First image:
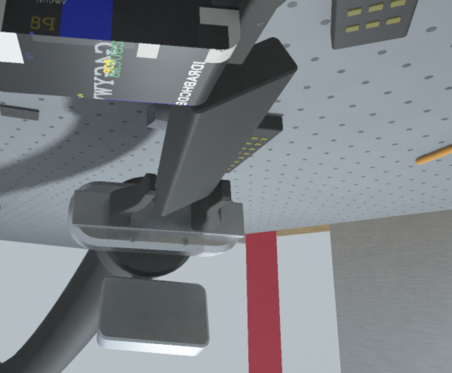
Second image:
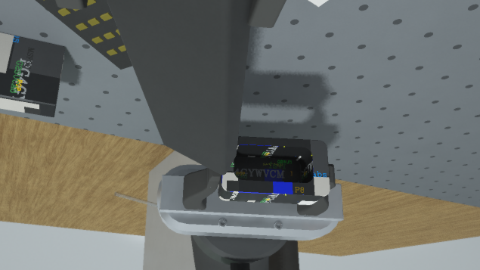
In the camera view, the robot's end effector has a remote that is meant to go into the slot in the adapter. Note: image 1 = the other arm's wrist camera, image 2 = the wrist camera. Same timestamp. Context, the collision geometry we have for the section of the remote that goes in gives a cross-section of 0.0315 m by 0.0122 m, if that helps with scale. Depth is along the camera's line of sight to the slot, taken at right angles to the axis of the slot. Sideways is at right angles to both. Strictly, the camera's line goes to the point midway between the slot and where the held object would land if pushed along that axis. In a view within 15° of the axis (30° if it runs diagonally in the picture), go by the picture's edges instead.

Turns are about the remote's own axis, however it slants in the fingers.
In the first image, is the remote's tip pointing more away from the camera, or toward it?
toward
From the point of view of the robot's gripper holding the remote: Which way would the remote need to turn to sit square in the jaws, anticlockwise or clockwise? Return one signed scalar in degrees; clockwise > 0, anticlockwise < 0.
-27
